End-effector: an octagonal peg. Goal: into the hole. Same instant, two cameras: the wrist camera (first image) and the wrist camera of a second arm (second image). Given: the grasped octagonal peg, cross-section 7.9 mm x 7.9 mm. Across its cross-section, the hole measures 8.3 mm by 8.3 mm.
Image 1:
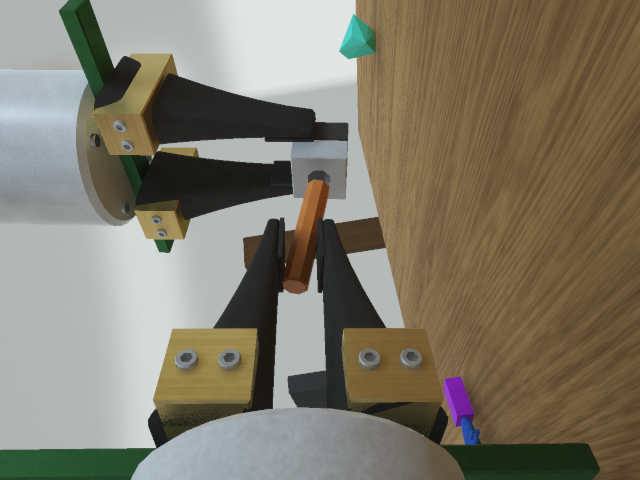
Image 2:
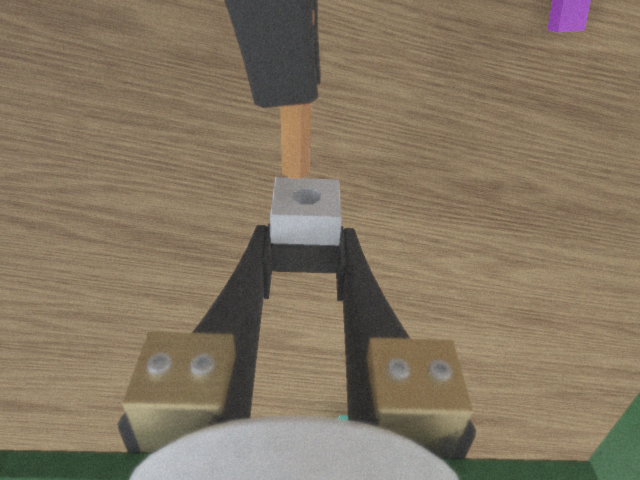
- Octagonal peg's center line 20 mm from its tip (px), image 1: (309, 226)
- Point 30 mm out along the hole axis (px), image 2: (309, 102)
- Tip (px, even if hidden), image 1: (318, 187)
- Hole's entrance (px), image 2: (306, 196)
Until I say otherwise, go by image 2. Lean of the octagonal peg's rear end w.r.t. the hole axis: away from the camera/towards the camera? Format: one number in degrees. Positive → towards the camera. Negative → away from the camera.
+5
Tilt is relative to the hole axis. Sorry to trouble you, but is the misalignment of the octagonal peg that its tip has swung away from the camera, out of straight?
Yes
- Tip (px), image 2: (295, 171)
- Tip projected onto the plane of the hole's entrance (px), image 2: (295, 194)
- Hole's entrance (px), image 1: (318, 179)
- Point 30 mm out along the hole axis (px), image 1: (312, 237)
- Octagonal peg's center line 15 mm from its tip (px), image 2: (296, 127)
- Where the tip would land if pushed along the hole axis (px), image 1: (320, 172)
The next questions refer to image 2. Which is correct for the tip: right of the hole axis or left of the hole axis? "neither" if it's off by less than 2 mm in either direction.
Left
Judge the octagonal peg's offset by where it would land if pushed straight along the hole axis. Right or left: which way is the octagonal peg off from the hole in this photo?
It's off to the left.
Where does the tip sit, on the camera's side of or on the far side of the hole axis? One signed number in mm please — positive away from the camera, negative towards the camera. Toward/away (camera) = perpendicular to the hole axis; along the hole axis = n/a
+0.6
